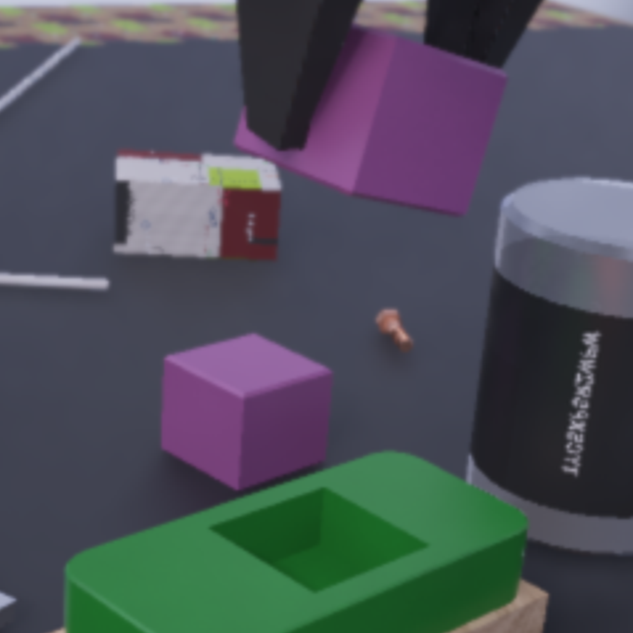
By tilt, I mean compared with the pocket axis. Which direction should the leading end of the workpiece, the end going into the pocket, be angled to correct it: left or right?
right

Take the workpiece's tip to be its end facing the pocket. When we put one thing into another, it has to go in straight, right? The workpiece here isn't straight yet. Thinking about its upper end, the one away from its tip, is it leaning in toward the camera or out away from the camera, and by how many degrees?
Out away from the camera, 10 degrees.

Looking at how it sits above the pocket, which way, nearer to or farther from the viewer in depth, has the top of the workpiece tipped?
Away from the viewer
